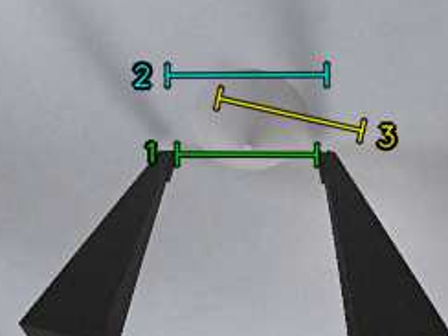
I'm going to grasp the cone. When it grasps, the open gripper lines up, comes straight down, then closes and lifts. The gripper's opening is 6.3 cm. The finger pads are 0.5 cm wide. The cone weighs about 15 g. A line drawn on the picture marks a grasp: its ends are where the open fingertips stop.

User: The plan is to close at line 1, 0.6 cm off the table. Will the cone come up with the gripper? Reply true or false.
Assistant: false
